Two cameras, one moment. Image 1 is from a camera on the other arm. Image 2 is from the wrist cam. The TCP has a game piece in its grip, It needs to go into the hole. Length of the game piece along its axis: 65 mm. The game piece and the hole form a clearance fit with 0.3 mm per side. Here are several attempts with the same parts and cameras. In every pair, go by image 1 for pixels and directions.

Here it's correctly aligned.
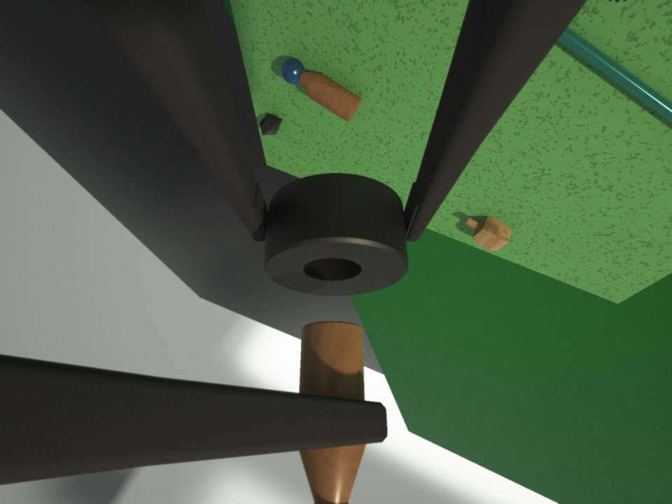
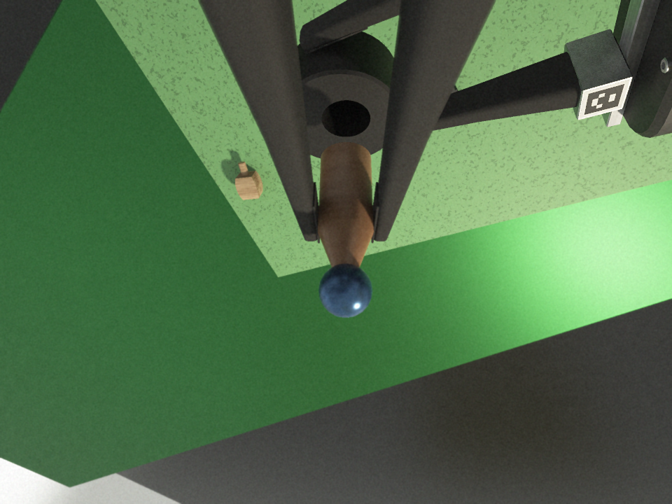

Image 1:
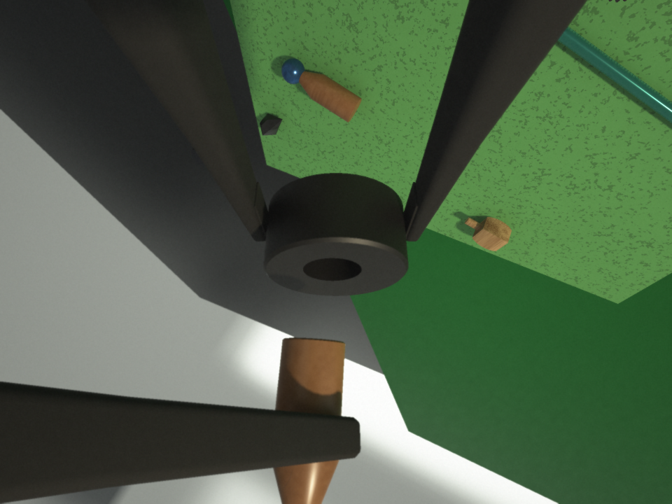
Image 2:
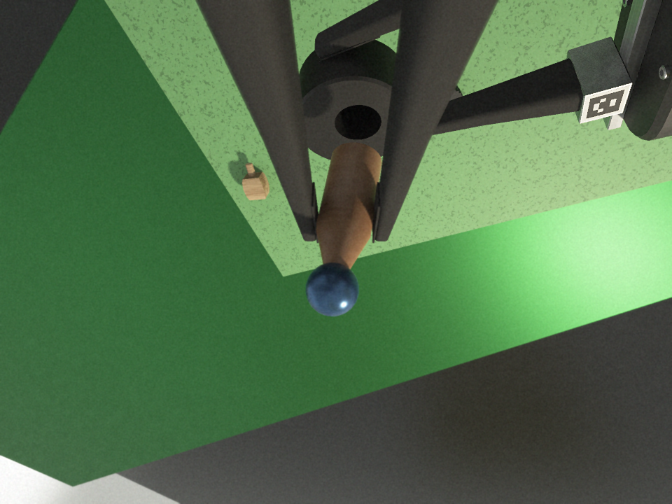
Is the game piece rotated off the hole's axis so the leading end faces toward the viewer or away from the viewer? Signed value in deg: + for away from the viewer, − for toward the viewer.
-8

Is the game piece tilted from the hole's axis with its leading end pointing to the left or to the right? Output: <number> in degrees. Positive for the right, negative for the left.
+3
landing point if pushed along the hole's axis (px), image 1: x=315, y=268
